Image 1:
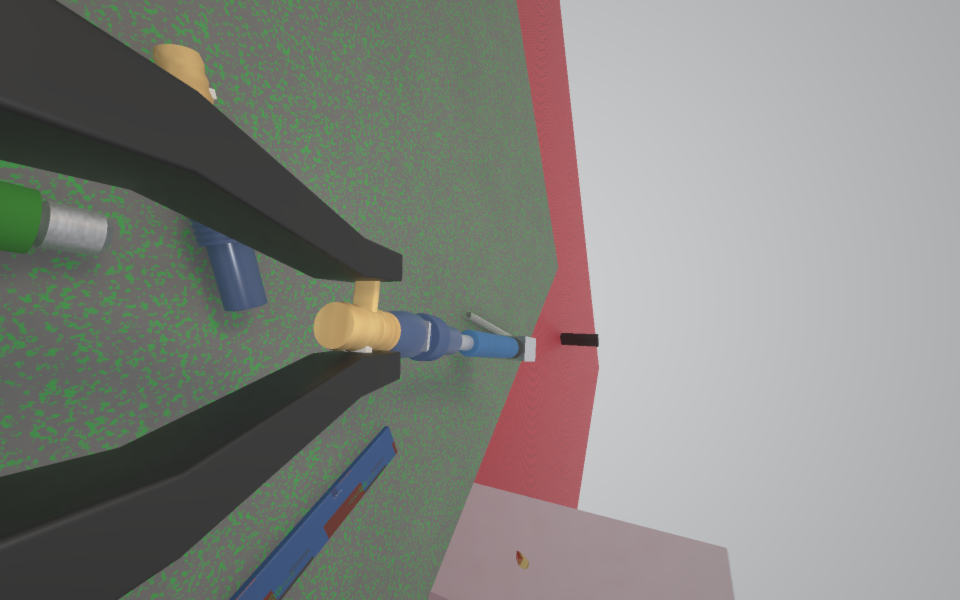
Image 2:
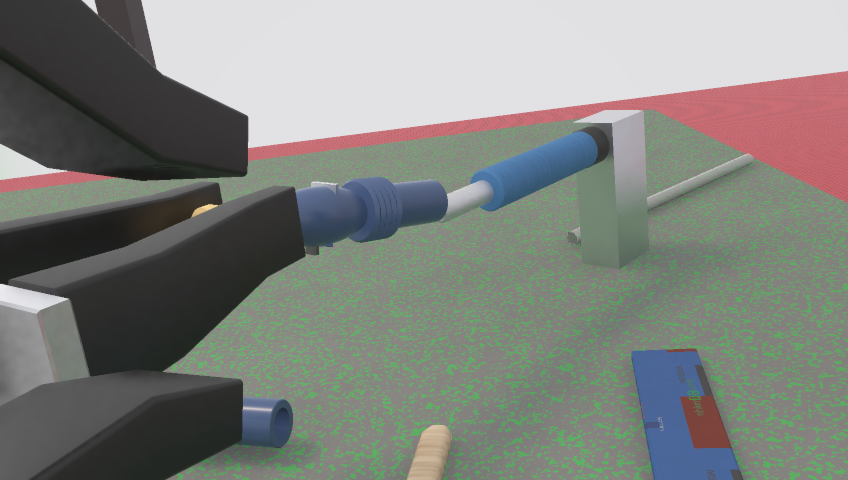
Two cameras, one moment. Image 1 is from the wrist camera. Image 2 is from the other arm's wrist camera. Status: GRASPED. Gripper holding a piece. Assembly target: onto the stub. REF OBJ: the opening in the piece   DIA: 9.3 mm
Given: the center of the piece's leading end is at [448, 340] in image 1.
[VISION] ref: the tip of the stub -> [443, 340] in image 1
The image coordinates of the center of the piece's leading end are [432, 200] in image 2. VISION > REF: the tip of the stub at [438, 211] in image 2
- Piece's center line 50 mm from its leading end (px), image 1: [401, 334]
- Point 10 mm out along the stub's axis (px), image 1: [433, 339]
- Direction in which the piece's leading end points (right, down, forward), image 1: [0.26, 0.16, 0.95]
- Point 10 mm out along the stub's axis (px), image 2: [418, 220]
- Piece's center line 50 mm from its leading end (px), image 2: [316, 216]
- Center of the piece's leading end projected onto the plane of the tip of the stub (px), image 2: [437, 199]
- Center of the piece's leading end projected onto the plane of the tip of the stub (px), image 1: [451, 341]
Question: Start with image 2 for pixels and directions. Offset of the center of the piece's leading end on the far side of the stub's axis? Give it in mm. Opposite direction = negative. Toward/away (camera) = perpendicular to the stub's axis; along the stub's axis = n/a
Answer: -2
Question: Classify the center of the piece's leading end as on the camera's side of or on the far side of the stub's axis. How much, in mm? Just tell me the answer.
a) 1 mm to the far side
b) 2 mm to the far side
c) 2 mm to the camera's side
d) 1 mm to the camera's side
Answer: c
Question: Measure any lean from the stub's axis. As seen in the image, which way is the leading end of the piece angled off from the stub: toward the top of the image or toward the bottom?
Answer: bottom
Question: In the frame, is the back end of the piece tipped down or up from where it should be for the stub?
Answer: up
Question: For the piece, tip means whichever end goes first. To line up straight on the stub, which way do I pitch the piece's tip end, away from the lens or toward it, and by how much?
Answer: Toward the lens, 4°
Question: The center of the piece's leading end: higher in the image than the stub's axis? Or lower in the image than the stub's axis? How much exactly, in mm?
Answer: Higher, 4 mm
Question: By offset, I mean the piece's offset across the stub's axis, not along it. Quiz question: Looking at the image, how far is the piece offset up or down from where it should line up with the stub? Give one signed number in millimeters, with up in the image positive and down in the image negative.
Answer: +4 mm
